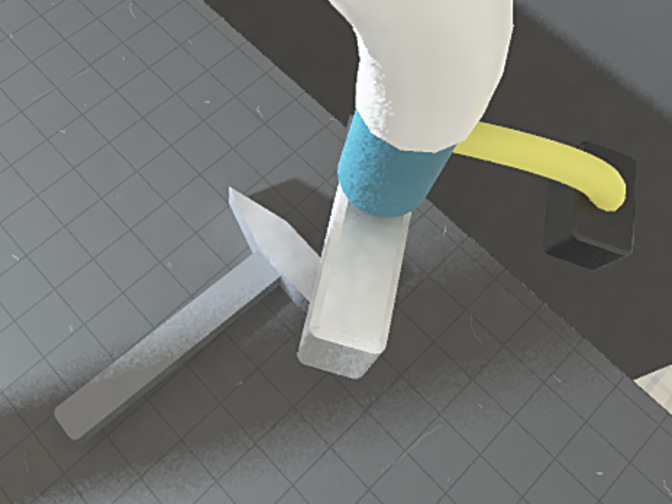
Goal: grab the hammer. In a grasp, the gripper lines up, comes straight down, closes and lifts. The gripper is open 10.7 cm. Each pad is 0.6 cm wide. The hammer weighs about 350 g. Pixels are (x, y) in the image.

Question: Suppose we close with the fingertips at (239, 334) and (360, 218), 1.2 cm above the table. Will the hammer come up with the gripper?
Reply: Yes
